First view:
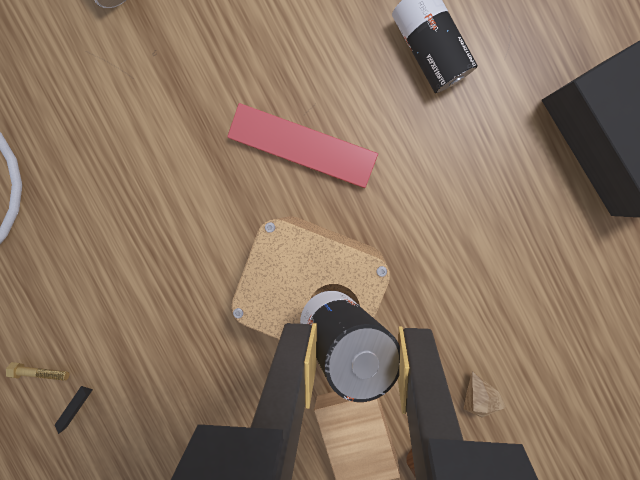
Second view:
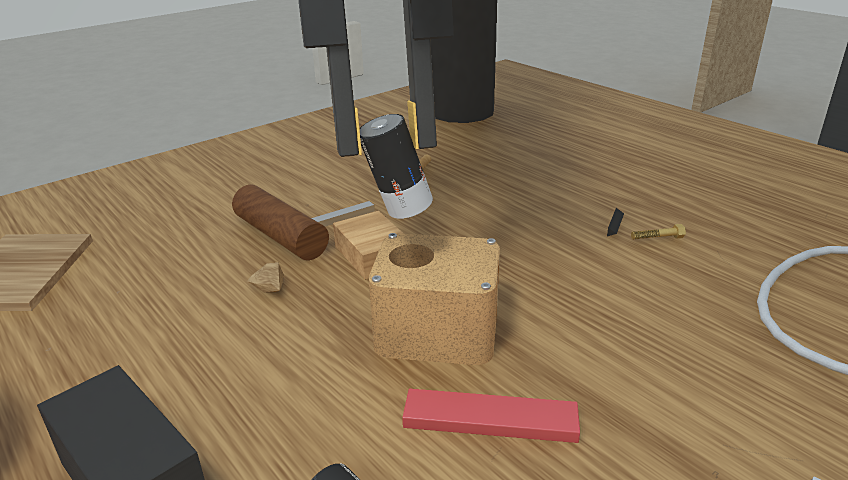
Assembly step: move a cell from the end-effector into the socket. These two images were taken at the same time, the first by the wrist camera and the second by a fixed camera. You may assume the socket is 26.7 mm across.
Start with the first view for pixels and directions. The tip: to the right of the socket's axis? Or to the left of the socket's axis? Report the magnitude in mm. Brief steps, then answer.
Tip at [329, 320], socket at [334, 309]
Gap along the axis ≈ 35.2 mm
Pushed straight in, it lands at [334, 302]
Its miss has a component of 0.6 px to the right
Scale that way ≈ 1.96 px/mm
Offset = 0.6 / 1.96 = 0.3 mm
Answer: 0.3 mm right
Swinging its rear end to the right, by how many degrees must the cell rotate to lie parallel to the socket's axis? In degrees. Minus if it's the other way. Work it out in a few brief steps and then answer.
Tip at [329, 320]
50 mm back along its center line: [364, 364]
If it were straight, that would be at [319, 361]
The difference has a component of 45.2 px to the right
At about 3.14 px/mm, that's 45.2 / 3.14 = 14.4 mm
Its rear end leans asin(14.4 / 50) = 17° that way, so its tip points to the left
Answer: -17
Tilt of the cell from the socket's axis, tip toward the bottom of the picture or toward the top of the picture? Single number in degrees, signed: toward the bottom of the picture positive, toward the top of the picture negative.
-1
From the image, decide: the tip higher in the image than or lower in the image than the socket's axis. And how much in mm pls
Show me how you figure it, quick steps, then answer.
Tip at [329, 320], socket at [334, 309]
Gap along the axis ≈ 35.2 mm
Pushed straight in, it lands at [334, 302]
Its miss has a component of 7.5 px toward the top of the picture
Scale that way ≈ 1.93 px/mm
Offset = 7.5 / 1.93 = 3.9 mm
Answer: 3.9 mm higher
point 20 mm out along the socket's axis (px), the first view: [331, 319]
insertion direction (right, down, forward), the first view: [0.09, -0.08, 0.99]
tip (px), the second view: [410, 205]
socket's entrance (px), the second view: [411, 255]
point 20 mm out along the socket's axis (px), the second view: [410, 226]
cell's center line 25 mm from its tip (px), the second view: [395, 166]
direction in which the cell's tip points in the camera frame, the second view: [0.30, 0.80, 0.52]
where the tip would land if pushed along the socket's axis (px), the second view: [412, 259]
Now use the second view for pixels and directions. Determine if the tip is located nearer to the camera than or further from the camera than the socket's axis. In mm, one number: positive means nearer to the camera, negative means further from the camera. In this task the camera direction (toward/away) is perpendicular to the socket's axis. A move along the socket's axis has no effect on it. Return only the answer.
+3.9
